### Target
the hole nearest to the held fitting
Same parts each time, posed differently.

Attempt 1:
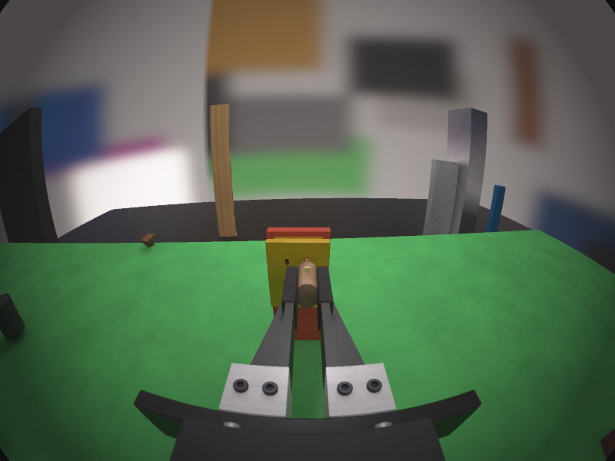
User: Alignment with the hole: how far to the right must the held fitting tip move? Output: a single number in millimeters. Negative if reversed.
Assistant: 0.0
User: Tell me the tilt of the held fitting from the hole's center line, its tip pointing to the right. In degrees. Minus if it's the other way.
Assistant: 0
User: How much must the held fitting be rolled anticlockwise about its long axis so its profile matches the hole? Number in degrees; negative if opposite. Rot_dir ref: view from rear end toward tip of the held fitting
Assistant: 0

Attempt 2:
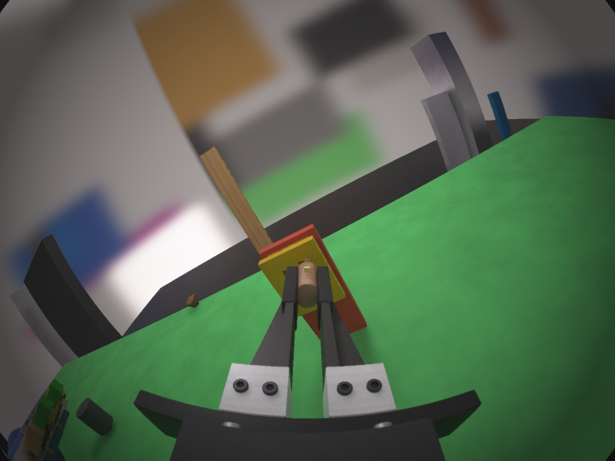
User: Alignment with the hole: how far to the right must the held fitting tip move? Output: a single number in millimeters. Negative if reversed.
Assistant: -2.3
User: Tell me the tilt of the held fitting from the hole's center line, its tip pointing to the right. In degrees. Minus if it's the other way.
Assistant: 0
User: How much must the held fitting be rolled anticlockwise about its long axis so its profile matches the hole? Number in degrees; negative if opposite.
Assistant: +28

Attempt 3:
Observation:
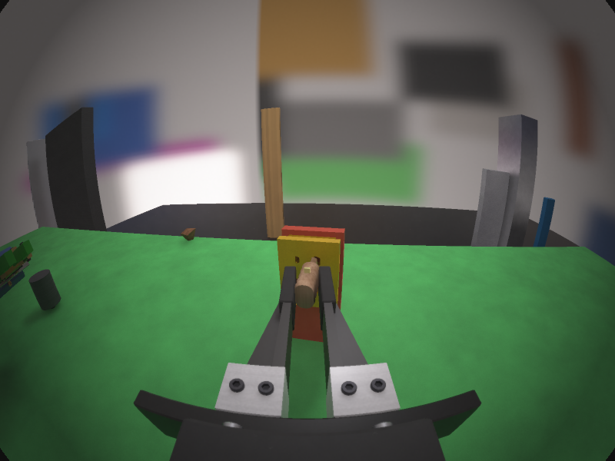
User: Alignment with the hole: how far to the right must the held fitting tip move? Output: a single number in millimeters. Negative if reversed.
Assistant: +1.3
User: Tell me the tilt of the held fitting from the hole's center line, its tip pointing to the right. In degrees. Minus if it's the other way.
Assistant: -4
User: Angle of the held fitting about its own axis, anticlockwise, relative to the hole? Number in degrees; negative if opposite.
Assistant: +1
